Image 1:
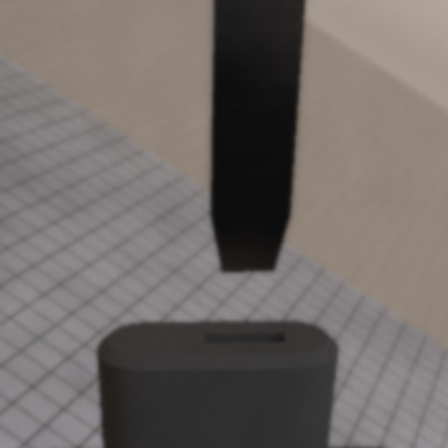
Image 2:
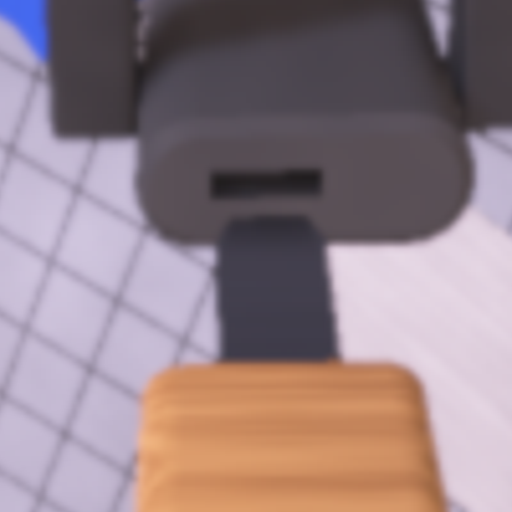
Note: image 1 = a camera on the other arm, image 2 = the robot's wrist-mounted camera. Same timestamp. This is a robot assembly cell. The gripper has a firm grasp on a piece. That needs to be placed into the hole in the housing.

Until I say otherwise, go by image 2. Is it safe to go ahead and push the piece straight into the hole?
Yes. It's lined up and straight, so slide it straight in.
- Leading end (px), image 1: (247,270)
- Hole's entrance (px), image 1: (244,337)
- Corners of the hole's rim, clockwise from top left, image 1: (204,334), (284,333), (286,342), (204,342)
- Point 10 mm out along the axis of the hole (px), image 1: (247,272)
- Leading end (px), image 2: (268,220)
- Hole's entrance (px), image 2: (266,184)
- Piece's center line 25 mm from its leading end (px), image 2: (276,322)
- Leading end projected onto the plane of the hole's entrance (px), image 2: (266,184)
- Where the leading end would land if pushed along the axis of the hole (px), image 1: (244,337)
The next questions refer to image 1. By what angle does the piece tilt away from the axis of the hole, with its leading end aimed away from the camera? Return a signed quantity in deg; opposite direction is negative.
0
